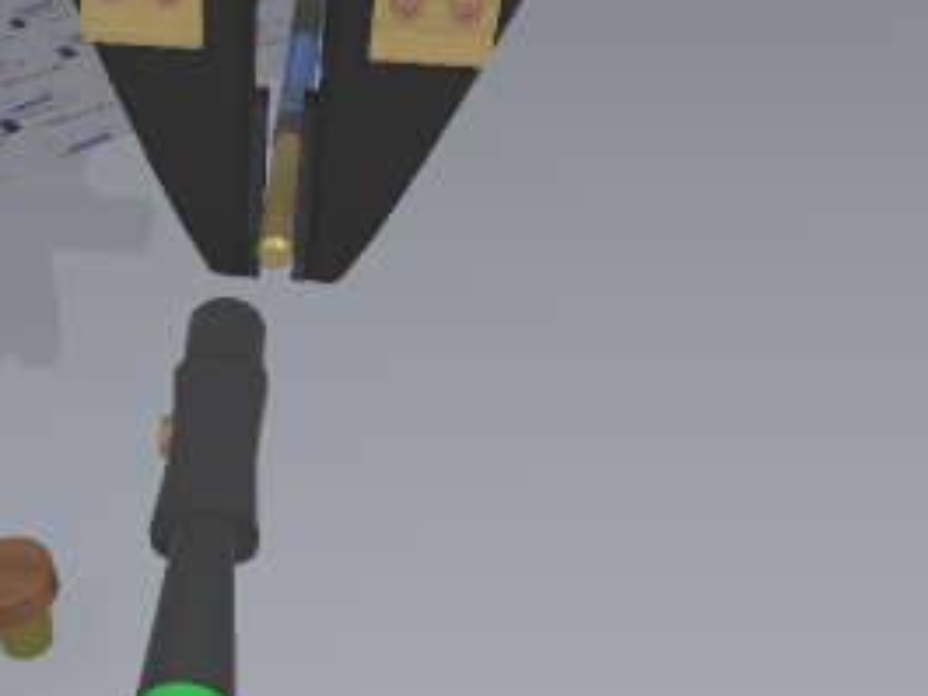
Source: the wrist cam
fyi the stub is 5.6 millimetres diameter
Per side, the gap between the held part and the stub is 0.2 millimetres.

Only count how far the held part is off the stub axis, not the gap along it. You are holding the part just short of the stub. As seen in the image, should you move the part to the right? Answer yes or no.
Yes
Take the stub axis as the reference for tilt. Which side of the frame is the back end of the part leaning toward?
Right
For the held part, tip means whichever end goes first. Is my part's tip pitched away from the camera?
No.
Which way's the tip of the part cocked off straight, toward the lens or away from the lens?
Toward
